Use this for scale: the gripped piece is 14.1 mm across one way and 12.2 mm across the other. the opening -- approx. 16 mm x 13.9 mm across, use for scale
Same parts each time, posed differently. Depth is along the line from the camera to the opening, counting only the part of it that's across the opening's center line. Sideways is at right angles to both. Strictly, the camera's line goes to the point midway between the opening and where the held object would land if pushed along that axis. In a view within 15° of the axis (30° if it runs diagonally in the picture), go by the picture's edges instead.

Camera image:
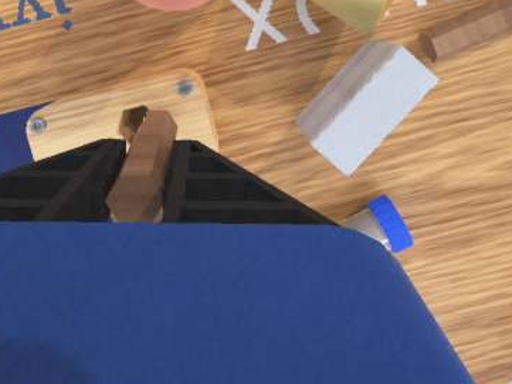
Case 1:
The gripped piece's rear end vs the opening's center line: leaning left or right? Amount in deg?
3° right
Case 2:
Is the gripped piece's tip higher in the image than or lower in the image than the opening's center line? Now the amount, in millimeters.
0.4 mm higher

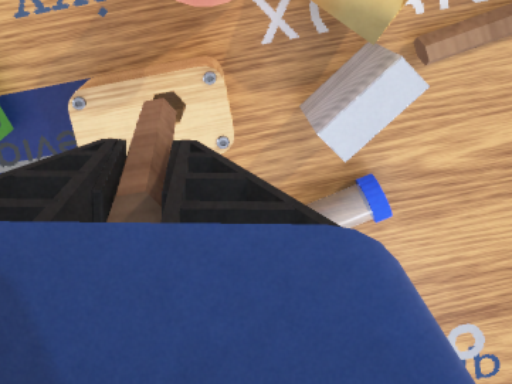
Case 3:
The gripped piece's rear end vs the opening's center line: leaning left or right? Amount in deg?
3° right
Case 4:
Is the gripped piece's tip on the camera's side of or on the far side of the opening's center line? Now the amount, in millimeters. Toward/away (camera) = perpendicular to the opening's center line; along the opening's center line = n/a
5.6 mm to the camera's side

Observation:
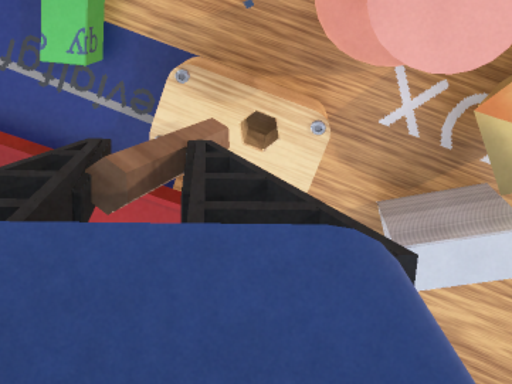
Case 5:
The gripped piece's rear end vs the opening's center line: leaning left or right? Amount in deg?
17° left
